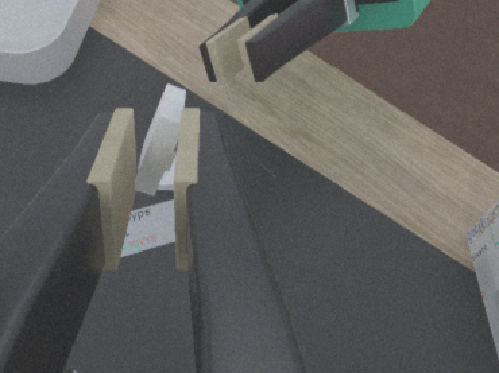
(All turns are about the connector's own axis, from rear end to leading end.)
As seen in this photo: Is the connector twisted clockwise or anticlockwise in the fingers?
Clockwise

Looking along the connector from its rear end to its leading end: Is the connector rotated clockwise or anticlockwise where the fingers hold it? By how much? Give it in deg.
Clockwise, 22°

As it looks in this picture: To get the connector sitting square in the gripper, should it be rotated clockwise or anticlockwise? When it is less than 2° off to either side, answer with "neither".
Anticlockwise

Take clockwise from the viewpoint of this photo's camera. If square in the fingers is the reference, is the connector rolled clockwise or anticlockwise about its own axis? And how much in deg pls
Clockwise, 22°
